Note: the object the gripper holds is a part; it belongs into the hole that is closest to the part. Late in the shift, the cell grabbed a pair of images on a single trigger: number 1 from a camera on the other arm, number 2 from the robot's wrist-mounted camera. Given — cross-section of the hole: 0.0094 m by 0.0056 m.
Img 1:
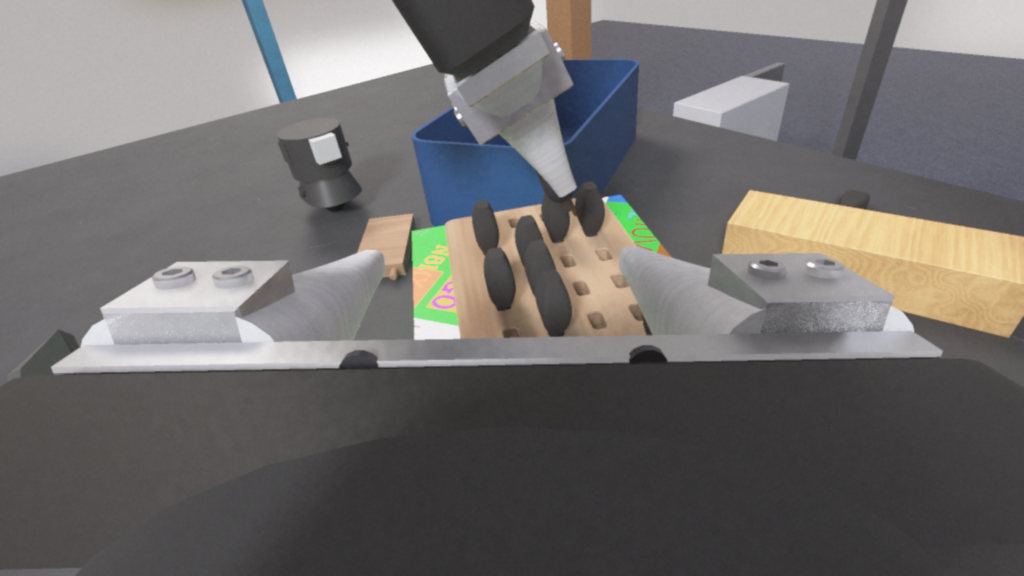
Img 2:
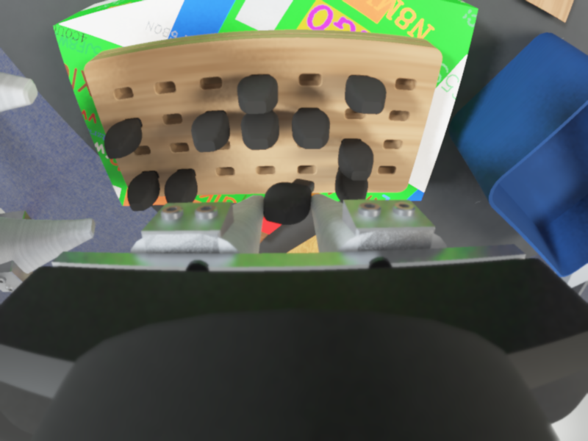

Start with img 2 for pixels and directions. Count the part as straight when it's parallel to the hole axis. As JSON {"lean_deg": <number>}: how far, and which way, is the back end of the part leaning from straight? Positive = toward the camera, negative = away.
{"lean_deg": 23}
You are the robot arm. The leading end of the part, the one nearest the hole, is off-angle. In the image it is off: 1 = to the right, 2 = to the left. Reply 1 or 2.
1
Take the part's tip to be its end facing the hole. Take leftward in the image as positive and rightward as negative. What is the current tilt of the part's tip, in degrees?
-20°
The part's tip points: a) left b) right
b
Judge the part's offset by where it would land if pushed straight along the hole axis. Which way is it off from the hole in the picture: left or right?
Left
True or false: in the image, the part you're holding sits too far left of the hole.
True
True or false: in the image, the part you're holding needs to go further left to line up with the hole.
False
